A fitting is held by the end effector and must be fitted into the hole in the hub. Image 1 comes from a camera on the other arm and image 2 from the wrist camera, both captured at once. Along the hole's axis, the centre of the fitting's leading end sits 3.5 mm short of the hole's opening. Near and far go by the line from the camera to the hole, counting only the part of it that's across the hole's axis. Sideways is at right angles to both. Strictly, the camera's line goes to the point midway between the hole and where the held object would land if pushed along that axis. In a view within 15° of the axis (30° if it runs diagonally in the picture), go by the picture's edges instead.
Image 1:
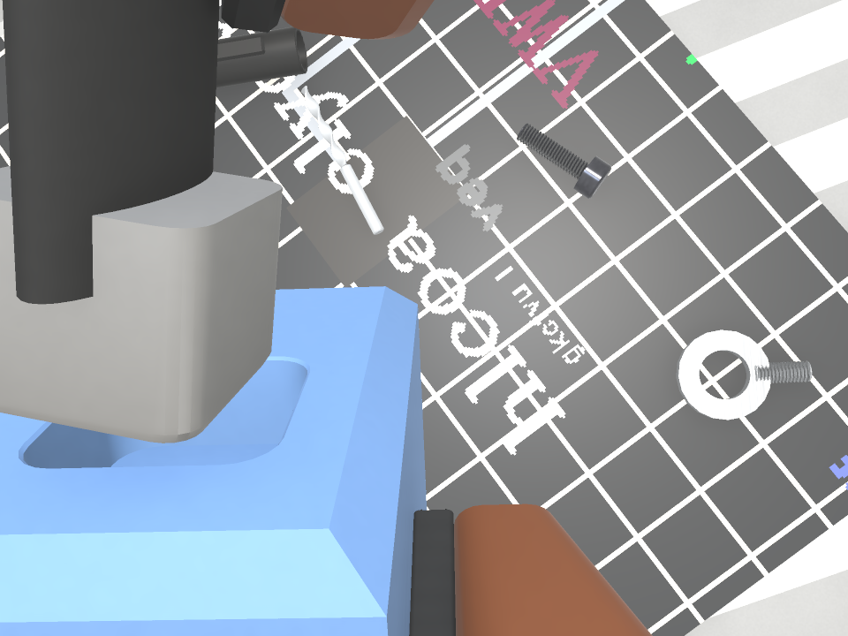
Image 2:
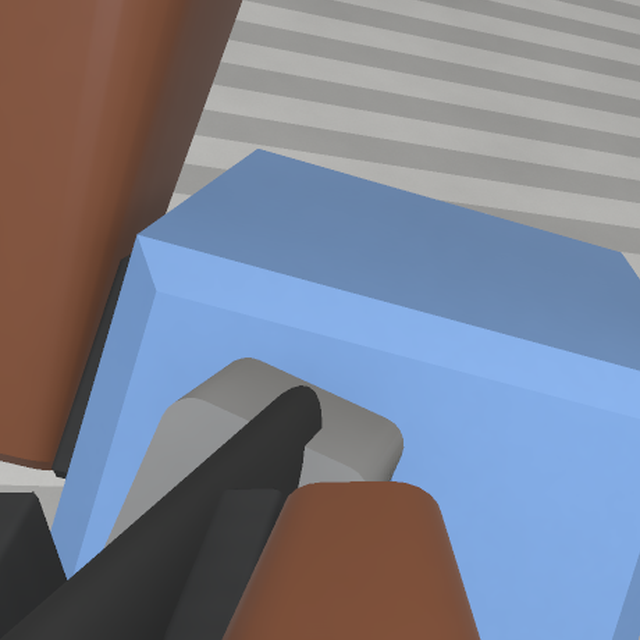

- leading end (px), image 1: (128, 375)
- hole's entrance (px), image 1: (178, 404)
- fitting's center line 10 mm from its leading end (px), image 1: (129, 152)
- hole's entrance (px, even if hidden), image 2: (266, 518)
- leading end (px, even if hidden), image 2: (286, 474)
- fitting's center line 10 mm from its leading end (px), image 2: (222, 545)
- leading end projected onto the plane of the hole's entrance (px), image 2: (294, 451)
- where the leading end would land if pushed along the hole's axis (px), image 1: (141, 444)
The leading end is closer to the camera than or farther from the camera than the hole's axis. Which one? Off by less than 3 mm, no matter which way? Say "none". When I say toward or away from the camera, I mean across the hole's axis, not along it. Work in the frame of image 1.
closer
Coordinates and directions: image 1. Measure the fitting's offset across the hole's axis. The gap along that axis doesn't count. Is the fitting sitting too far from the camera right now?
No
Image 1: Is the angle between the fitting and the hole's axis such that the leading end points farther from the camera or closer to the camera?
farther
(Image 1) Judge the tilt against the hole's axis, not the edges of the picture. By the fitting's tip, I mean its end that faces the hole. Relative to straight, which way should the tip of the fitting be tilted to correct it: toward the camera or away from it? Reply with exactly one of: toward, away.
toward
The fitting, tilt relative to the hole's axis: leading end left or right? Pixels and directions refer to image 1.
left
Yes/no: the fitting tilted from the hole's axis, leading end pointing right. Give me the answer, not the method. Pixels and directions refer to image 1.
no
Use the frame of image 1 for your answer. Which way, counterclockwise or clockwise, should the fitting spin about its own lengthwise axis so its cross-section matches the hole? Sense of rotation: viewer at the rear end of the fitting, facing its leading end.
counterclockwise
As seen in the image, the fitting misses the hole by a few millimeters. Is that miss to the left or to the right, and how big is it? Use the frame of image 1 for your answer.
To the left, 2 mm
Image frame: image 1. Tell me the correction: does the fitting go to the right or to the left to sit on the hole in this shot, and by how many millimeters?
To the right, 2 millimeters
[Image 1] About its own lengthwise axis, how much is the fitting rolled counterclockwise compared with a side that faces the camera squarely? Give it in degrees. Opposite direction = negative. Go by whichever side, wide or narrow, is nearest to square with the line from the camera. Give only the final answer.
-28
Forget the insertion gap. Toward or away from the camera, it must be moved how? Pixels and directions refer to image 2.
Away from the camera
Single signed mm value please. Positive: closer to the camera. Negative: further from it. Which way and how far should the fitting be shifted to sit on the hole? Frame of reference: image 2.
-4
